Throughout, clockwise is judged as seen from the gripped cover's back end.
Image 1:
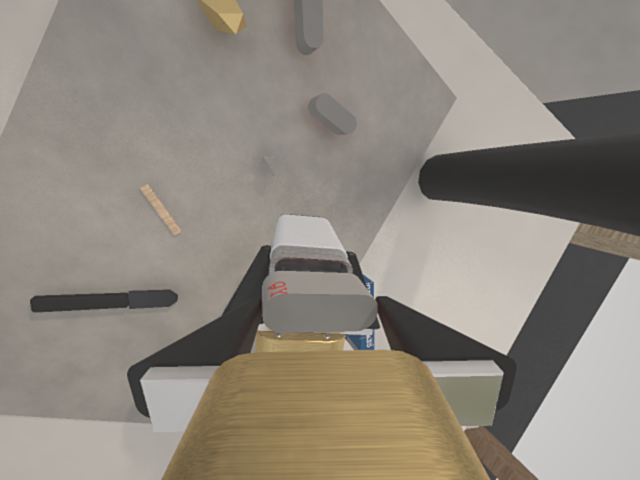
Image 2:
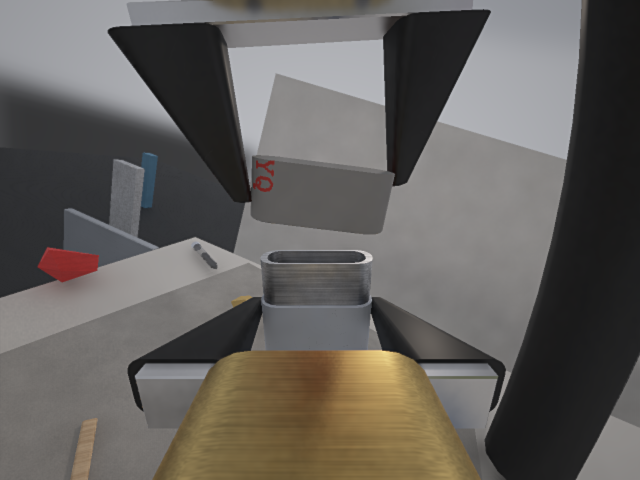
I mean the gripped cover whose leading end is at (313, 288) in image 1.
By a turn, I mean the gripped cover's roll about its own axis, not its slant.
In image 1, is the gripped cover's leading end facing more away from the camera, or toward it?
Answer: away
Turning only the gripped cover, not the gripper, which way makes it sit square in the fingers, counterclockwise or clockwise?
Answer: counterclockwise
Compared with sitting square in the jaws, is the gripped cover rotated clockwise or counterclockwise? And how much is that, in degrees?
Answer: clockwise, 9.3 degrees
